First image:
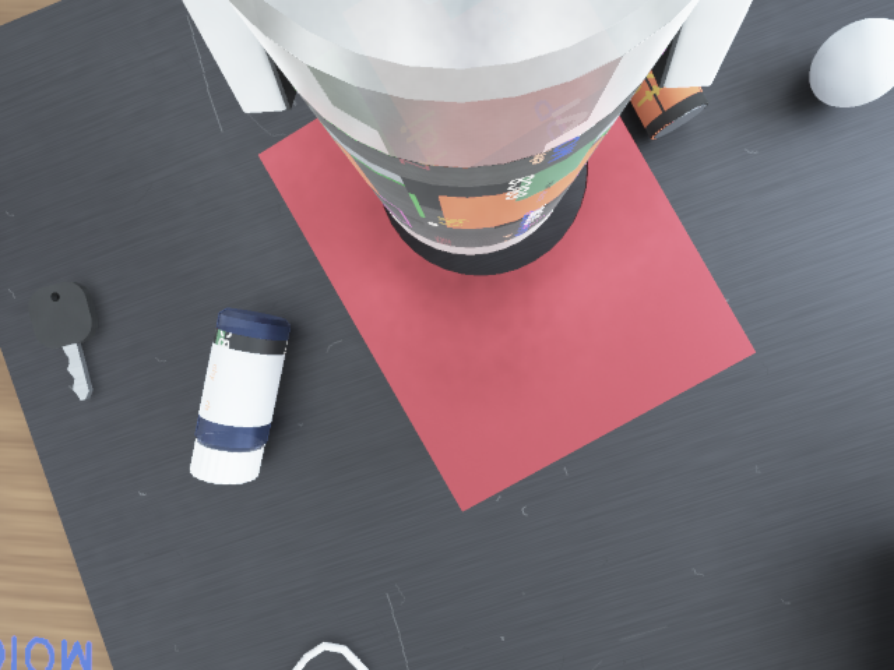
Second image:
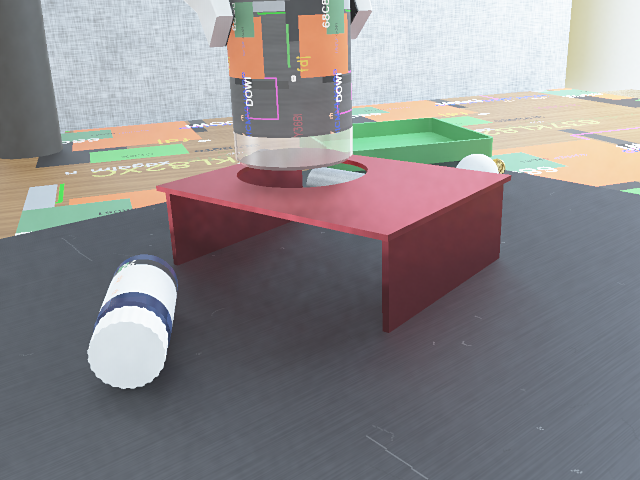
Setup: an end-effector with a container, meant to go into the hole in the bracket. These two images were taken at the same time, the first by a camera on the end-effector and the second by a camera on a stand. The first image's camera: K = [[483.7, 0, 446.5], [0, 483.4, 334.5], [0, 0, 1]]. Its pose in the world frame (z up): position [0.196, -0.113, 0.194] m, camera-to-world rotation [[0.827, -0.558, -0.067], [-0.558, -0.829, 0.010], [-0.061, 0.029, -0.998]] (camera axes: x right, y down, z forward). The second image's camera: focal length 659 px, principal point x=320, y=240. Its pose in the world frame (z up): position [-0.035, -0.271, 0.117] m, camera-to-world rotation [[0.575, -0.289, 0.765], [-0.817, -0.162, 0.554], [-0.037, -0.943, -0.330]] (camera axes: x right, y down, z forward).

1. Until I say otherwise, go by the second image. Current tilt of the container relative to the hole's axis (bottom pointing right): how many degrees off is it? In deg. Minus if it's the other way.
0

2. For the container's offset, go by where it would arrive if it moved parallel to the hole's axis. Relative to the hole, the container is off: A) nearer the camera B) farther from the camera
B

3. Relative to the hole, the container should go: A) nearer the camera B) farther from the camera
A
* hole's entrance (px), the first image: x=481, y=170
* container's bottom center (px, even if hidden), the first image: x=471, y=158
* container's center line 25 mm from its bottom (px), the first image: x=470, y=123
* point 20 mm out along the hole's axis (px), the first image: x=482, y=147
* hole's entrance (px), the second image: x=302, y=171
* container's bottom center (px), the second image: x=294, y=158
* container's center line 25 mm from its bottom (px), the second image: x=292, y=107
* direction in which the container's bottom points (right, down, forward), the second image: [0.03, 0.95, 0.32]
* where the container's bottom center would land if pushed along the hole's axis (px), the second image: x=295, y=171
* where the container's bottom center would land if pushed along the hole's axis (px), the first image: x=471, y=165
